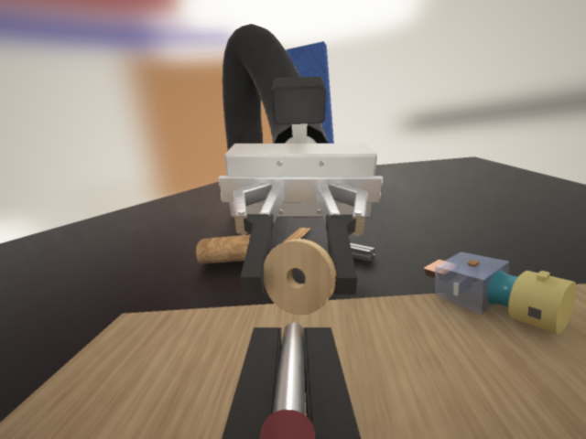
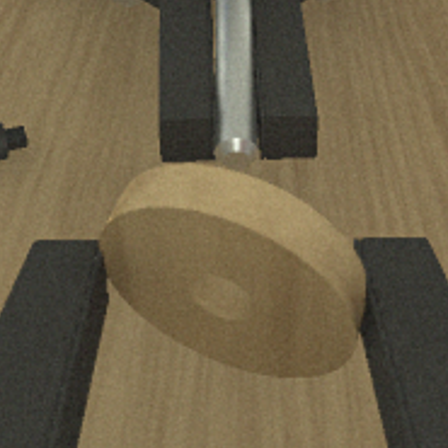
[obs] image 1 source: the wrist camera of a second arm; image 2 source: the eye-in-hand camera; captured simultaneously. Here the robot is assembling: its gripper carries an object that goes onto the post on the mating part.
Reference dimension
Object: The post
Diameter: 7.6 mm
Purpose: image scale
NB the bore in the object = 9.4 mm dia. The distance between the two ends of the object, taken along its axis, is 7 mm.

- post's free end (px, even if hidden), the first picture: (293,330)
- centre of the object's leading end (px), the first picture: (295,278)
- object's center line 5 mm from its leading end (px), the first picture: (299,275)
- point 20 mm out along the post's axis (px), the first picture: (295,309)
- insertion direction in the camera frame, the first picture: [-0.02, 0.08, -1.00]
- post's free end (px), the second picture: (236,160)
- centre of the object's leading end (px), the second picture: (238,251)
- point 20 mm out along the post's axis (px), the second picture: (239,268)
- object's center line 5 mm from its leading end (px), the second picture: (226,285)
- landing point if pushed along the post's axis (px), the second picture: (235,108)
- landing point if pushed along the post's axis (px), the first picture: (294,297)
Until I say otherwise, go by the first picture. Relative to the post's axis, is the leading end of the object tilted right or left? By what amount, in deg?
left, 20°
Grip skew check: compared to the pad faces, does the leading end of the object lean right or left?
left
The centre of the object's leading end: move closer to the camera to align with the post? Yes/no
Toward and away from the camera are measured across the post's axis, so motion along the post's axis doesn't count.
no
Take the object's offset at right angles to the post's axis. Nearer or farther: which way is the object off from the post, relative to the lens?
Nearer
